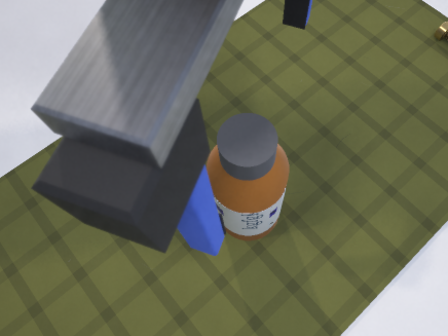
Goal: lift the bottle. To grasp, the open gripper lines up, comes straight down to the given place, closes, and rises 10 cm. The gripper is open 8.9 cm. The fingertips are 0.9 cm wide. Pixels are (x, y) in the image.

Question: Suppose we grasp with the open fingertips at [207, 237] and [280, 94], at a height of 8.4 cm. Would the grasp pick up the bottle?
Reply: Yes.
